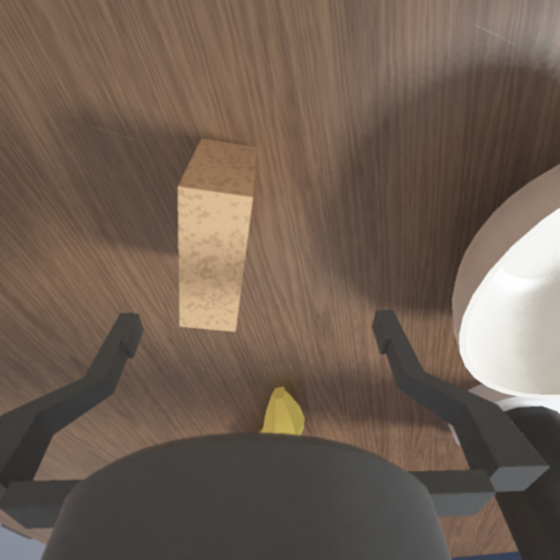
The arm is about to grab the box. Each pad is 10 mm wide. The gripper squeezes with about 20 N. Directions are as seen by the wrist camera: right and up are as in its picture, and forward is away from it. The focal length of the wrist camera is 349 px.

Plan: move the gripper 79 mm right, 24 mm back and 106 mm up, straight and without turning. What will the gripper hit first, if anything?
The box
